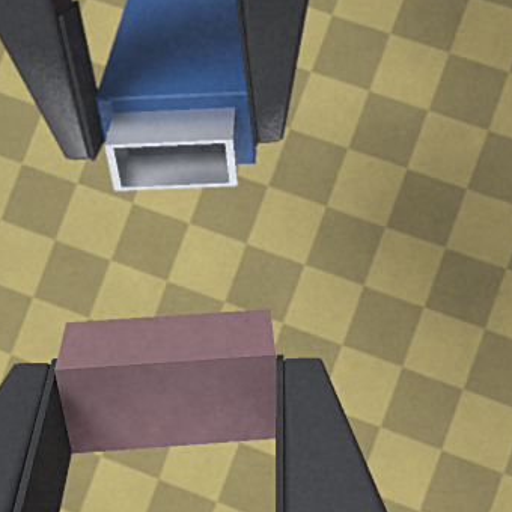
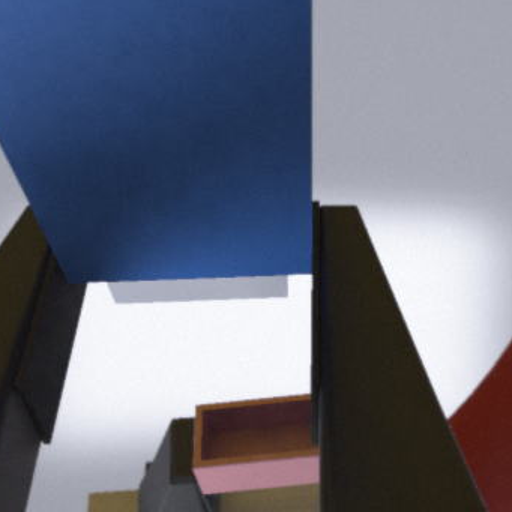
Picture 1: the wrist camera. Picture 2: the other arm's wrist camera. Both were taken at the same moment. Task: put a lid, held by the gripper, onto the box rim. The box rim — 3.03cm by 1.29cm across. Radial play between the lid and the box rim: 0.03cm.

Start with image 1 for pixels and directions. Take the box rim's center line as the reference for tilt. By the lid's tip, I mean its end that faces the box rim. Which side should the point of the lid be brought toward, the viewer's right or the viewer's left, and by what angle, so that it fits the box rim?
The viewer's right, 2°
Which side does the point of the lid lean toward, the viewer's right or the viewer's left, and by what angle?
The viewer's left, 2°
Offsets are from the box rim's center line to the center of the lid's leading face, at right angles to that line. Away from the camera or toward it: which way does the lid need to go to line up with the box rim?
away
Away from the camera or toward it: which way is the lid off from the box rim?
toward
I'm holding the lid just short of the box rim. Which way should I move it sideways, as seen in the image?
Left.
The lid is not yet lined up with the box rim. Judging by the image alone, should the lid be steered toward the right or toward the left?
Toward the left
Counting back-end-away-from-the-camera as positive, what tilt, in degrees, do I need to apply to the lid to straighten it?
11 degrees
